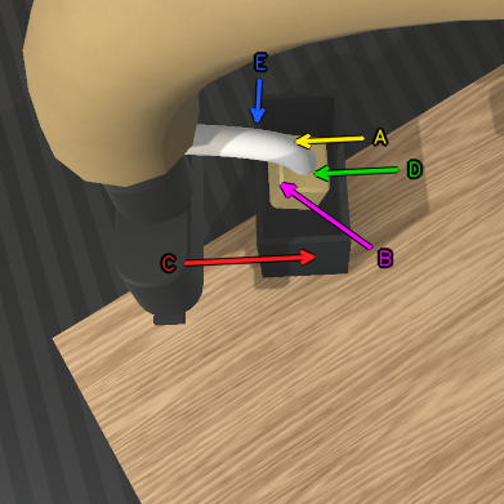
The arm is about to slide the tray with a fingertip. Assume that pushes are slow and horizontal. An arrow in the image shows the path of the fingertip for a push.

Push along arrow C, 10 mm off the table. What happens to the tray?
It slides, and turns counterclockwise by about 35° (seen from above).
